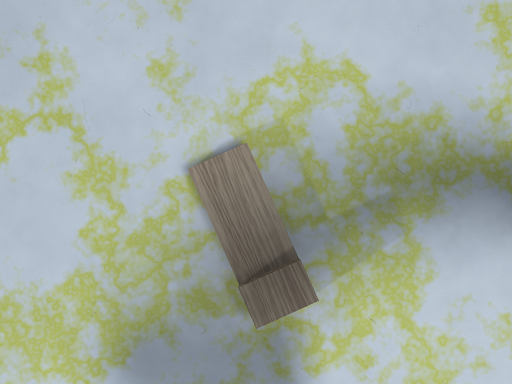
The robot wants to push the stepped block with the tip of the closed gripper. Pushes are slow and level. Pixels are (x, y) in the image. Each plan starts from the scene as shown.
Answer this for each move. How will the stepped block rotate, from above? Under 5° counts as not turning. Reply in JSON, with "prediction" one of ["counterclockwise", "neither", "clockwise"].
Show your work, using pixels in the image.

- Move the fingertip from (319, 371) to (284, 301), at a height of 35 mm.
Center of mass: (258, 248)
The line of the push goes through the center of mass.
That leaves almost no lever to turn it.
Answer: {"prediction": "neither"}

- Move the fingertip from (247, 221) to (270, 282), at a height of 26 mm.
Center of mass: (258, 248)
Looking along the push, its line passes 1 mm right of the center of mass.
That leaves almost no lever to turn it.
Answer: {"prediction": "neither"}

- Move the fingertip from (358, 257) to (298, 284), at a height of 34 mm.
Center of mass: (258, 248)
Looking along the push, its line passes 37 mm left of the center of mass.
Pushing on the left turns it clockwise.
Answer: {"prediction": "clockwise"}

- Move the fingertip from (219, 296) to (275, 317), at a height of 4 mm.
Center of mass: (258, 248)
Looking along the push, its line passes 48 mm right of the center of mass.
Pushing on the right turns it counterclockwise.
Answer: {"prediction": "counterclockwise"}

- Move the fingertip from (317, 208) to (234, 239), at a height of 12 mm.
Center of mass: (258, 248)
Looking along the push, its line passes 13 mm right of the center of mass.
Pushing on the right turns it counterclockwise.
Answer: {"prediction": "counterclockwise"}
